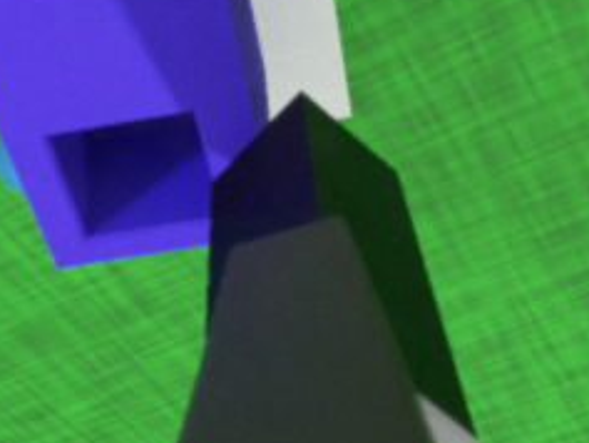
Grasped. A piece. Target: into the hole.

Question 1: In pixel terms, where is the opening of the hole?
(138, 179)

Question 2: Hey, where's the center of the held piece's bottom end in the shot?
(304, 177)

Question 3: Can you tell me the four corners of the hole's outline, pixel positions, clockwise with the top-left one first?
(47, 138), (193, 113), (222, 218), (87, 240)

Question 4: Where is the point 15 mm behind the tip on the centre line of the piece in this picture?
(308, 211)

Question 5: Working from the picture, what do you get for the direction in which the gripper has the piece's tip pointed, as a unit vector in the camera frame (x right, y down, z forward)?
[-0.01, -0.43, 0.90]

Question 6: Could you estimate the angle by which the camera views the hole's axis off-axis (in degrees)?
43.0°

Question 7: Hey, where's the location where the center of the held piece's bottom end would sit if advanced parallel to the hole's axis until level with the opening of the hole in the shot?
(301, 148)

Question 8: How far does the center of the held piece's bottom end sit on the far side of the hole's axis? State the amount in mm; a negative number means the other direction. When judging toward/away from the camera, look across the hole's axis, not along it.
-6.7

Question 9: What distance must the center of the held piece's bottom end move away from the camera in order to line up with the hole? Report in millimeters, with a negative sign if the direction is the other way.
6.7

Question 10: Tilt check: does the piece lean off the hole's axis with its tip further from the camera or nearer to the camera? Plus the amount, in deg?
Further, 18.4°

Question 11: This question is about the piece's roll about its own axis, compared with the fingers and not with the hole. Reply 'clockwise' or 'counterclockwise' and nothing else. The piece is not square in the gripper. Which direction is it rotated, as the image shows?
counterclockwise
